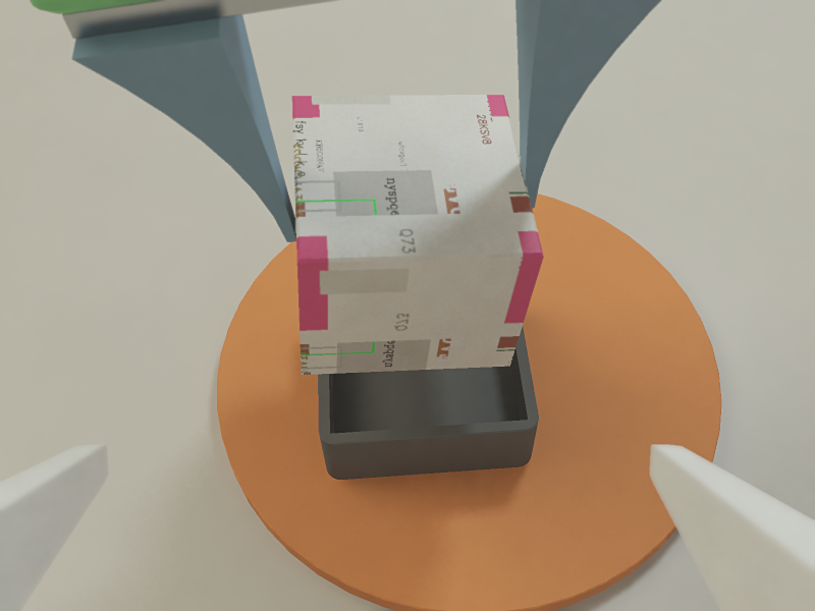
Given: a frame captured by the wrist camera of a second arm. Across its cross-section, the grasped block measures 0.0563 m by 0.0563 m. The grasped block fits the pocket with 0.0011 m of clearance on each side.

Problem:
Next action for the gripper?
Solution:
Tilt the grasped block's upper end 6 degrees left, pivoting on its lower end. Shift the grasped block 6.7 mm right. Then push it straight in.
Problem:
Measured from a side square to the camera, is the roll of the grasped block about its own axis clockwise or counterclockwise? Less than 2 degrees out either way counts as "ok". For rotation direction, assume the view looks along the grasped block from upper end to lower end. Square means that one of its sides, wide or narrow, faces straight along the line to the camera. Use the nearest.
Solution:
Counterclockwise
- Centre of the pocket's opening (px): (421, 344)
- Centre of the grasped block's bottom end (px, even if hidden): (397, 288)
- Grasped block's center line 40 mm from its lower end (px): (408, 191)
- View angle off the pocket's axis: 34 degrees
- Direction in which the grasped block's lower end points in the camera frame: [-0.08, 0.60, 0.80]
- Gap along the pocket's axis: 29.5 mm
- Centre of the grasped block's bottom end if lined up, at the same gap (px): (420, 287)
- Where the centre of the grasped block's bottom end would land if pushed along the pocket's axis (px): (400, 346)
